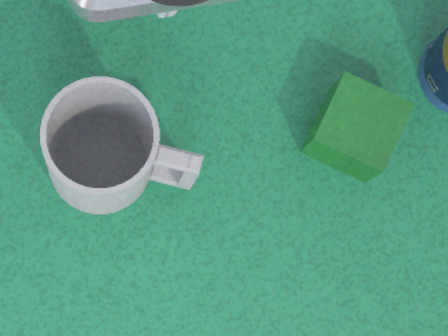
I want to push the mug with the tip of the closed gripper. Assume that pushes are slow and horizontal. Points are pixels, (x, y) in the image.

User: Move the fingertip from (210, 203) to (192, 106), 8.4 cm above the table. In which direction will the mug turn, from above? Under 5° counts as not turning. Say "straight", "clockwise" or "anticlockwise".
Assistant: anticlockwise
